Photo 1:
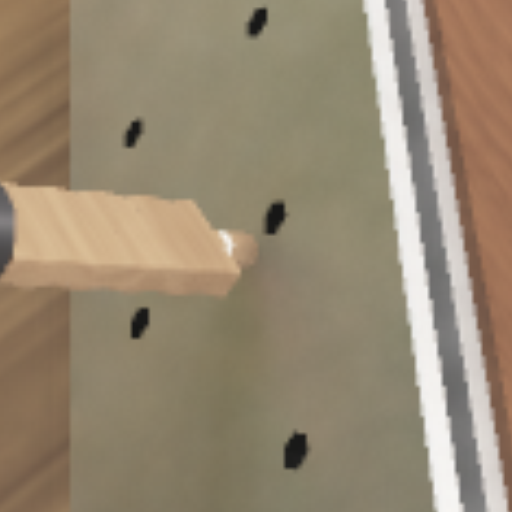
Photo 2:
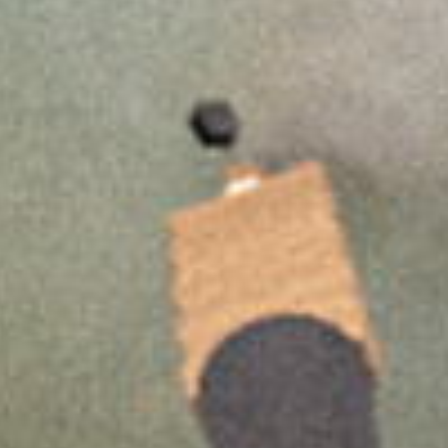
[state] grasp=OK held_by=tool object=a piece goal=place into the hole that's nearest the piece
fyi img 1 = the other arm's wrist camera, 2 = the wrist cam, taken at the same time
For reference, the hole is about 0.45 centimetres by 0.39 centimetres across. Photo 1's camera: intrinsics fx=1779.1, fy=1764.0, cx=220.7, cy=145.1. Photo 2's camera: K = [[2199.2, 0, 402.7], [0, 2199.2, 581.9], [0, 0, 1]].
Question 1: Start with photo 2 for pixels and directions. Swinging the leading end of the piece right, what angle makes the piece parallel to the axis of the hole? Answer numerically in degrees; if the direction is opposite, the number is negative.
17
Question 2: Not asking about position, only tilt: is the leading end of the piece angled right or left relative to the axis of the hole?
left
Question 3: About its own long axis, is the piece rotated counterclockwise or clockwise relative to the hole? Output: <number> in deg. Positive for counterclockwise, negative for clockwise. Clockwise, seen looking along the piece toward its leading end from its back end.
18
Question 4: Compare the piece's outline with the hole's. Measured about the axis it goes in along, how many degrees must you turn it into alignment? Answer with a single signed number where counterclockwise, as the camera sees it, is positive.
-18 degrees
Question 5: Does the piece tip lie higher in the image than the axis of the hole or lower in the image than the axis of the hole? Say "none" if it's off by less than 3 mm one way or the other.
lower
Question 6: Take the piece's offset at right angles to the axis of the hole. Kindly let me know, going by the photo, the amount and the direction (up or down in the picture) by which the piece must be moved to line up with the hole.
Up, 5 mm
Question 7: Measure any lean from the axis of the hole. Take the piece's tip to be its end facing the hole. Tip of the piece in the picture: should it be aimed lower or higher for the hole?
higher
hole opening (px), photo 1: (274, 217)
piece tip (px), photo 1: (247, 251)
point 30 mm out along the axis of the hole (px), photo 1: (59, 131)
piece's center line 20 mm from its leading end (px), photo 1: (117, 241)
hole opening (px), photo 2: (214, 124)
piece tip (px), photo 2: (245, 185)
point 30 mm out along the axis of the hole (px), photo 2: (103, 282)
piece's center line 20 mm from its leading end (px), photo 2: (264, 283)
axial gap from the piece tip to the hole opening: 1 mm
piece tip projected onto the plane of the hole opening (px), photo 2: (247, 181)
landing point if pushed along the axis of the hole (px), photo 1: (252, 252)
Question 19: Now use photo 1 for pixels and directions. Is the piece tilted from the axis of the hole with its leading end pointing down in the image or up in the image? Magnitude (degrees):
12° up
